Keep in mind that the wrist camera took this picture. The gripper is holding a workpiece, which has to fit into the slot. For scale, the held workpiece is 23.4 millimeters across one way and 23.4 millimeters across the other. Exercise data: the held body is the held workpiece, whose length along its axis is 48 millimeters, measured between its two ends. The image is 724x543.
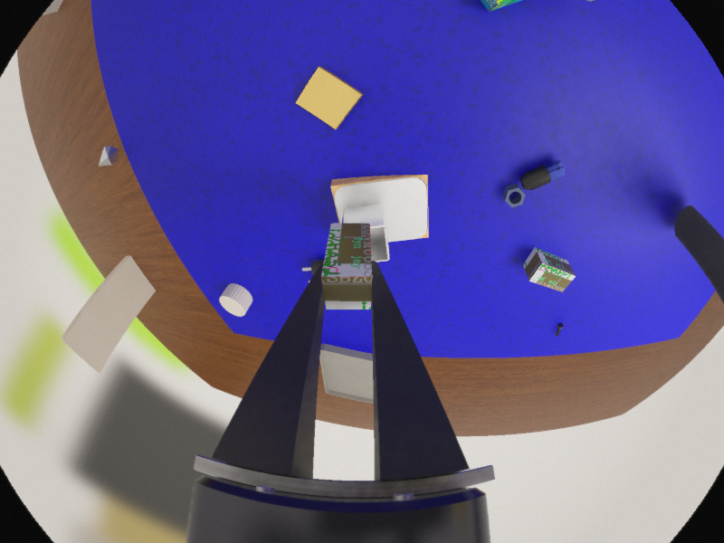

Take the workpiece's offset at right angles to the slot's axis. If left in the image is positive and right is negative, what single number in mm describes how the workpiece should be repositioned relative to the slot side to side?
-10.4 mm

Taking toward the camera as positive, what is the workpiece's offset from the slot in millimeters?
20.2 mm

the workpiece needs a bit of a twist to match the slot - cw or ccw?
ccw

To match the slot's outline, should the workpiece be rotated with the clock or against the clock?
against

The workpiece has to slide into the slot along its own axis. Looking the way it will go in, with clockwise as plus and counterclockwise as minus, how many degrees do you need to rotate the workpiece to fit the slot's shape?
-9°
